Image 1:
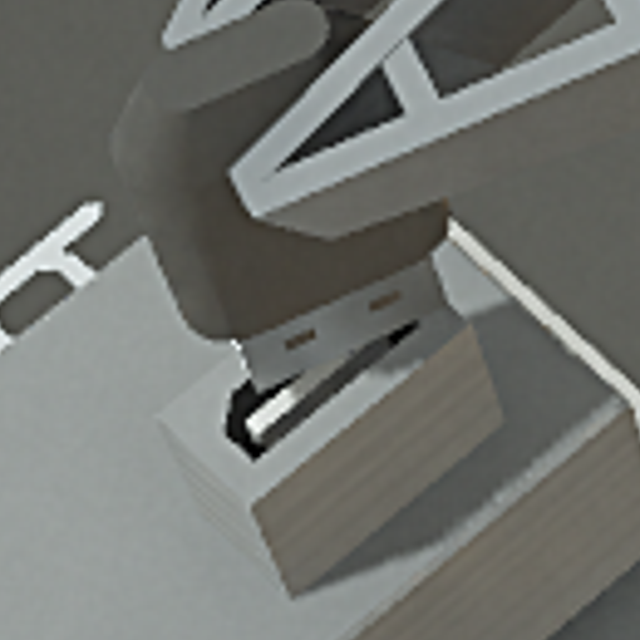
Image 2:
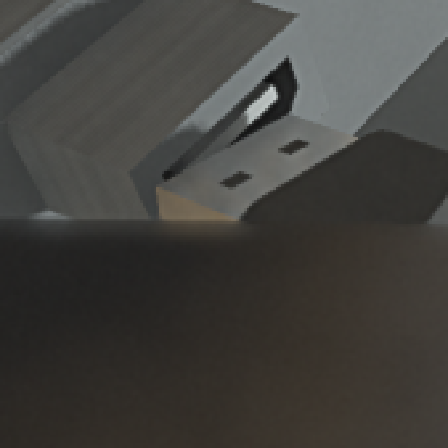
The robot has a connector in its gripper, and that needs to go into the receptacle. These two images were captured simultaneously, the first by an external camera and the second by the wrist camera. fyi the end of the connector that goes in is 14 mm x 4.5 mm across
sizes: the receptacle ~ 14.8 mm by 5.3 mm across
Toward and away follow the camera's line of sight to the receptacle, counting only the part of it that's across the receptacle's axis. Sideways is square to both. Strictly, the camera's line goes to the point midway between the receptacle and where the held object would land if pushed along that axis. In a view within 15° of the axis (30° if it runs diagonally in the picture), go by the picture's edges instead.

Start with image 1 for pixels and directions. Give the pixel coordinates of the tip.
(341, 325)

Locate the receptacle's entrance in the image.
(313, 369)

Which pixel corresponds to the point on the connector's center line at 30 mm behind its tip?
(252, 95)

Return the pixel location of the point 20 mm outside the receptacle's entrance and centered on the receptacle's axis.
(254, 222)

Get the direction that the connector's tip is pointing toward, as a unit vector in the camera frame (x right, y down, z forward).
[0.00, 0.51, 0.86]

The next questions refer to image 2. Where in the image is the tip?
(226, 173)

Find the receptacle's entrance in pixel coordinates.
(237, 137)

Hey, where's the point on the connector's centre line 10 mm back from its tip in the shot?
(326, 212)

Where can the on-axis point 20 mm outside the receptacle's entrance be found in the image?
(443, 214)

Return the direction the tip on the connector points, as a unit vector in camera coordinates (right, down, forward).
[-0.82, -0.26, 0.51]

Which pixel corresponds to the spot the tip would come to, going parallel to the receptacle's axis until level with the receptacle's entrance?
(211, 167)

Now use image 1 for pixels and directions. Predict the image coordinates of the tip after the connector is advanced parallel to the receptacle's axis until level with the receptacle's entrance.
(346, 336)

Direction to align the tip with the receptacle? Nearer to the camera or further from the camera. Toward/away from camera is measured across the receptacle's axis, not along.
Nearer

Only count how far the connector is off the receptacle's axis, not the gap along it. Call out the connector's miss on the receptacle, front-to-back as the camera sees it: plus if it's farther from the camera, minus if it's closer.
+1.5 mm

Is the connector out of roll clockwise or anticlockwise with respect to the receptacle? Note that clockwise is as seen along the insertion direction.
Clockwise

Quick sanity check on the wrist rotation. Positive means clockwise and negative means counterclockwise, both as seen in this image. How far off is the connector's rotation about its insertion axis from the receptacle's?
17.3°
